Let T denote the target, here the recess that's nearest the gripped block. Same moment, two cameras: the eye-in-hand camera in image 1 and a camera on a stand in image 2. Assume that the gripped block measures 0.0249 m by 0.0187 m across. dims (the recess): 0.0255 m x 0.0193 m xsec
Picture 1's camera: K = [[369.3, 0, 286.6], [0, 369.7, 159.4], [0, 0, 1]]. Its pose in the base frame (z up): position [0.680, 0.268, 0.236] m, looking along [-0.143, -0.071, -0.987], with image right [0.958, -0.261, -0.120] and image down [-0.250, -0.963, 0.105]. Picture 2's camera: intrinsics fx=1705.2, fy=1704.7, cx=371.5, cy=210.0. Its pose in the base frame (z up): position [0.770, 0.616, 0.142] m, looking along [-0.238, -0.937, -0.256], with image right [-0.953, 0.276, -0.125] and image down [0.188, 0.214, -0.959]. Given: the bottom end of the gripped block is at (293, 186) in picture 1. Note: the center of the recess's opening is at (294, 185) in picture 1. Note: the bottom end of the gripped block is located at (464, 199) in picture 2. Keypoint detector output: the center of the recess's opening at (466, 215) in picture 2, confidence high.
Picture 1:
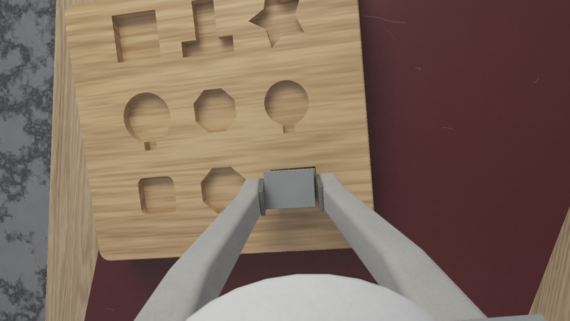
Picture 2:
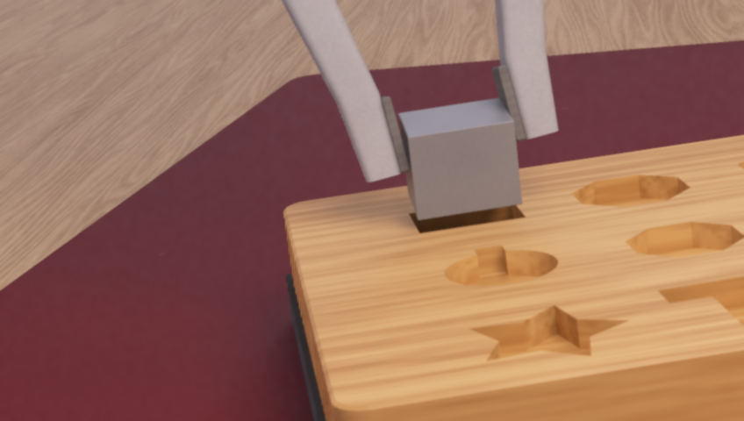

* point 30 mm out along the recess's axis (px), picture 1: (287, 196)
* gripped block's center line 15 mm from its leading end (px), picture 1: (290, 188)
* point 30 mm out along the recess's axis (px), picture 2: (452, 93)
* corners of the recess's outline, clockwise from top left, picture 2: (408, 213), (510, 198), (525, 217), (419, 233)
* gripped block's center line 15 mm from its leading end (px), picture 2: (457, 140)
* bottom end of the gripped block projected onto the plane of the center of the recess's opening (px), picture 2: (466, 215)
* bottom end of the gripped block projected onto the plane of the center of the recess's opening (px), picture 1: (294, 185)

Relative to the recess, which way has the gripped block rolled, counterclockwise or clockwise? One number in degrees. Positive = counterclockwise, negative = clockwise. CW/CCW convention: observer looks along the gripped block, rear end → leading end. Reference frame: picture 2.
-1.1

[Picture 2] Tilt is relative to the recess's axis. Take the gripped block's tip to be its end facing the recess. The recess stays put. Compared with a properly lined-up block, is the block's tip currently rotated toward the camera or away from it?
The tip is rotated 6.4° away from the camera.

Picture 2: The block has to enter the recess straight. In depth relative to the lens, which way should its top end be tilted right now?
Away from the lens

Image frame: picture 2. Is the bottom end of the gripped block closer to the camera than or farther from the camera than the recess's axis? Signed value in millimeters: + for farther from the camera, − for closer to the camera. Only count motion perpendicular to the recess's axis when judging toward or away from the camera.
0.0

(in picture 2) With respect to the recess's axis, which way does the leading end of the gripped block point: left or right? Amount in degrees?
0.1° left
